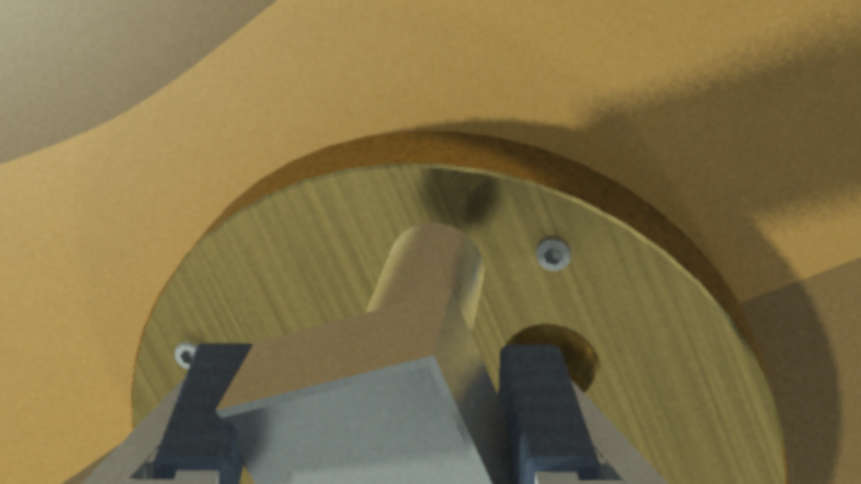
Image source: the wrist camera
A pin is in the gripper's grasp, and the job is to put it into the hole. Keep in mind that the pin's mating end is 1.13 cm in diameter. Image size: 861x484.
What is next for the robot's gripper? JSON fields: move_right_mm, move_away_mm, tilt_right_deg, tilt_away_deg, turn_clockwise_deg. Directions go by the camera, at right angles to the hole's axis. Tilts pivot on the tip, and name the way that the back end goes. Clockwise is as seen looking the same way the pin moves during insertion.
{"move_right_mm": 15.8, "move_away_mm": 17.4, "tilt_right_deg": 0, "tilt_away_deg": 0, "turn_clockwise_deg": 0}

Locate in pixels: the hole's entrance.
(549, 367)

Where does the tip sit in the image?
(436, 266)

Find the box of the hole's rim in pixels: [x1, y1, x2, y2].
[504, 328, 596, 405]

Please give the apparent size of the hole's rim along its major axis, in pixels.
93 px

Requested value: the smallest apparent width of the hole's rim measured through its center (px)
77 px

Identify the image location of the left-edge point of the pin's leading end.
(389, 256)

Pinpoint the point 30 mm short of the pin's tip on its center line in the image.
(383, 438)

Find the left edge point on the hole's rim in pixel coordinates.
(504, 357)

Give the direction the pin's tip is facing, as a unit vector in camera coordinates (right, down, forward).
[0.19, -0.30, 0.94]

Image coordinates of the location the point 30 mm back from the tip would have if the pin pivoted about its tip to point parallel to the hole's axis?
(384, 438)

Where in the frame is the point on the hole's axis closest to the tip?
(546, 416)

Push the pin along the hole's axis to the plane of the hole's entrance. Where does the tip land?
(448, 226)

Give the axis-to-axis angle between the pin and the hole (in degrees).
0°
